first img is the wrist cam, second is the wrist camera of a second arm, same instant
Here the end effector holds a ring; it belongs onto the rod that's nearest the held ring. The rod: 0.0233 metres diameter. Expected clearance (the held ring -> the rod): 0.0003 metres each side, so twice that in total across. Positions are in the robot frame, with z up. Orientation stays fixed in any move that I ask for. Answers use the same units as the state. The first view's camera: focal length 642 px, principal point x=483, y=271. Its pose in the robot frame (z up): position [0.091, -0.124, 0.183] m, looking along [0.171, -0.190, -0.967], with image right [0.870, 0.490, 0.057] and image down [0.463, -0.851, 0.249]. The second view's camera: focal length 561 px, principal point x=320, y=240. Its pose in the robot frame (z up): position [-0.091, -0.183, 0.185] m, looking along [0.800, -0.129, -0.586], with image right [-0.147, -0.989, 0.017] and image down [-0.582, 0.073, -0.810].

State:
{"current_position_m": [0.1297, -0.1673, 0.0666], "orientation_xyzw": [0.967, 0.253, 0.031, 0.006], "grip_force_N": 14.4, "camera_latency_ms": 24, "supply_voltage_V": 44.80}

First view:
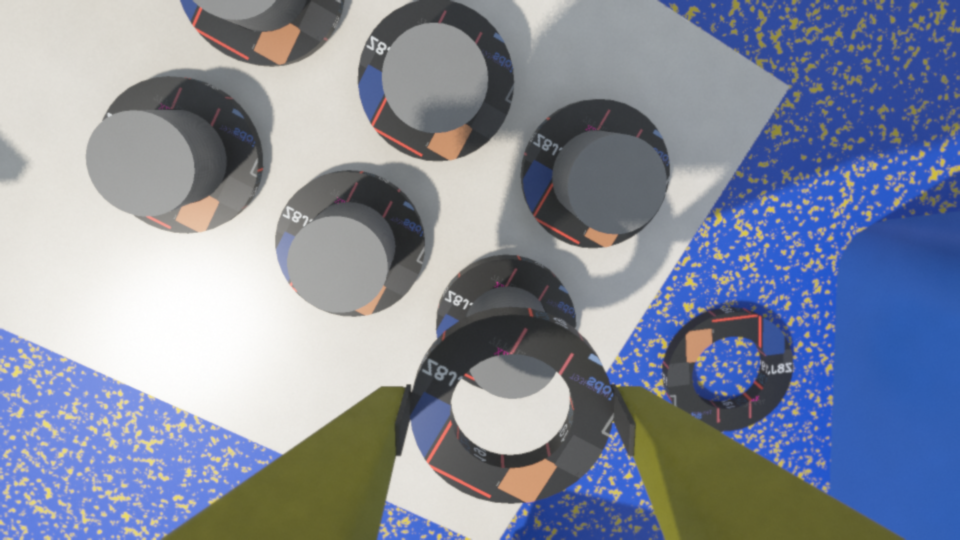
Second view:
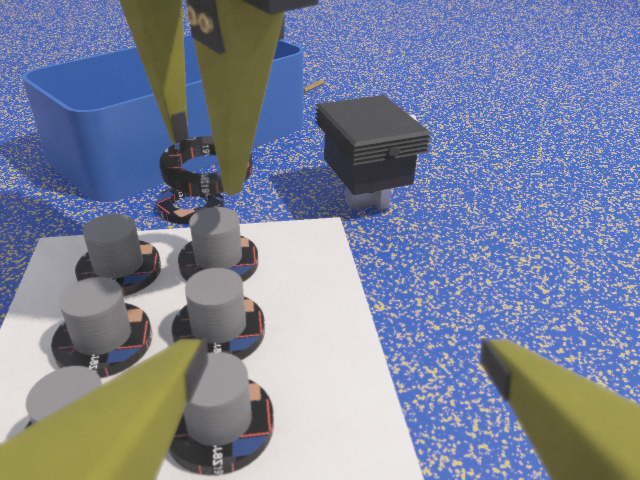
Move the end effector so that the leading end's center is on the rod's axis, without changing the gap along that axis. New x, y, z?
[0.1343, -0.1675, 0.0666]
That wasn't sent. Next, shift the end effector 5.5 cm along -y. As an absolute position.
[0.1297, -0.2223, 0.0666]
